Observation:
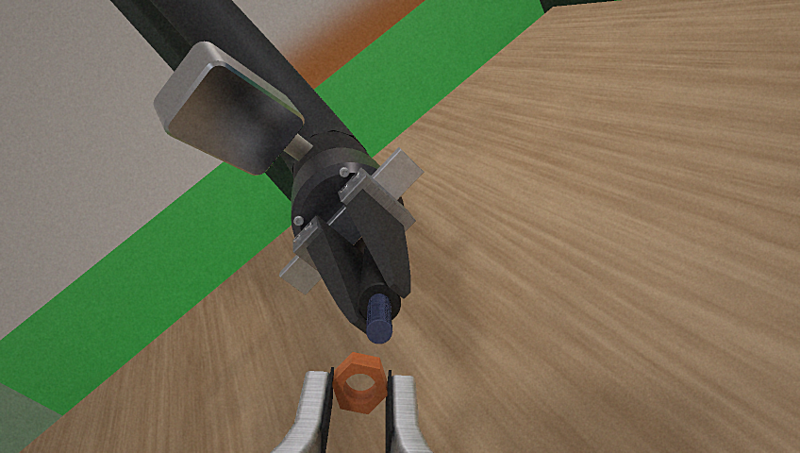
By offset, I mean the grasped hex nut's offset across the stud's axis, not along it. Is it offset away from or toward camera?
Away
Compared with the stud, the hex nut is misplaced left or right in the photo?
Left
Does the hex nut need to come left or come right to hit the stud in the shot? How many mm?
Right, 4.7 mm
